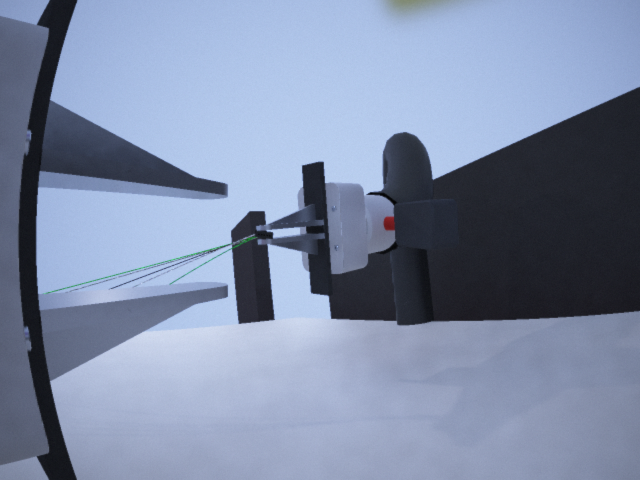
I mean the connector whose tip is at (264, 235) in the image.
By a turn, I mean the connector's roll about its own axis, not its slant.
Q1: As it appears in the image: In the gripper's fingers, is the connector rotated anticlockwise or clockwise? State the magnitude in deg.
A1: clockwise, 12°
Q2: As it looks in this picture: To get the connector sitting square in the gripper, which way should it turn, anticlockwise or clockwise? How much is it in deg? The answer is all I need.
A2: anticlockwise, 12°
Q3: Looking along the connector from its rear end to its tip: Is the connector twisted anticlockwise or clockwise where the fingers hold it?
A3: anticlockwise
